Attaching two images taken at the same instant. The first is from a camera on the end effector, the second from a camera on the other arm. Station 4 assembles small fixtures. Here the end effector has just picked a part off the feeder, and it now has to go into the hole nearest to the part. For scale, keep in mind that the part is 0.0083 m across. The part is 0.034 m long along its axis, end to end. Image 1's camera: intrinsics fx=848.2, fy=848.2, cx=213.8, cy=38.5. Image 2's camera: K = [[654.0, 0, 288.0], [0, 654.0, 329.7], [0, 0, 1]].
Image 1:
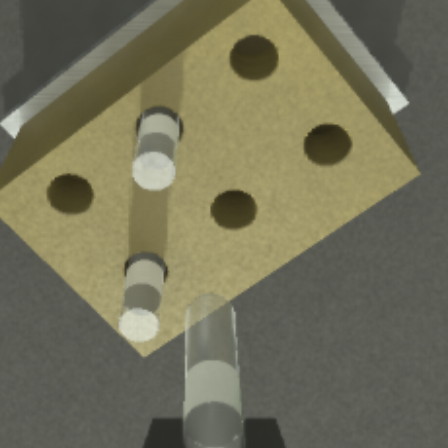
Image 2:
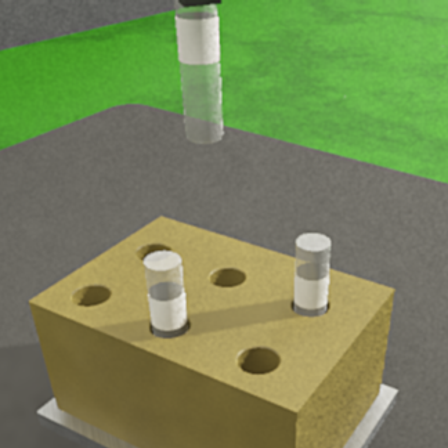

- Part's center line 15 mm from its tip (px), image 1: [212, 373]
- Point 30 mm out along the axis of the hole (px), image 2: [223, 173]
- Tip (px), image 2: [204, 137]
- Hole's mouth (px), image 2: [227, 276]
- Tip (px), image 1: [210, 311]
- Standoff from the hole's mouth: 41.7 mm
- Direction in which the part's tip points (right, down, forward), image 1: [-0.02, -0.34, 0.94]
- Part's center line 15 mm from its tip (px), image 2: [200, 68]
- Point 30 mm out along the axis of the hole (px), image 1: [237, 295]

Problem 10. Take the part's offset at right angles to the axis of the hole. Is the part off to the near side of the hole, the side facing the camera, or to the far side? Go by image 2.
near

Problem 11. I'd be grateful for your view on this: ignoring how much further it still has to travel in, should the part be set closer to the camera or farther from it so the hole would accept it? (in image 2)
farther

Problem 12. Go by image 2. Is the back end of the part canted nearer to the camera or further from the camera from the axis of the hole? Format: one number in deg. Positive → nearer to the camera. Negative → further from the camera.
-1
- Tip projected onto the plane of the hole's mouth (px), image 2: [213, 290]
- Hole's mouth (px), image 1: [234, 210]
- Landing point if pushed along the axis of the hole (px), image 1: [211, 188]
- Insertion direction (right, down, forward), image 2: [-0.02, 0.79, 0.61]
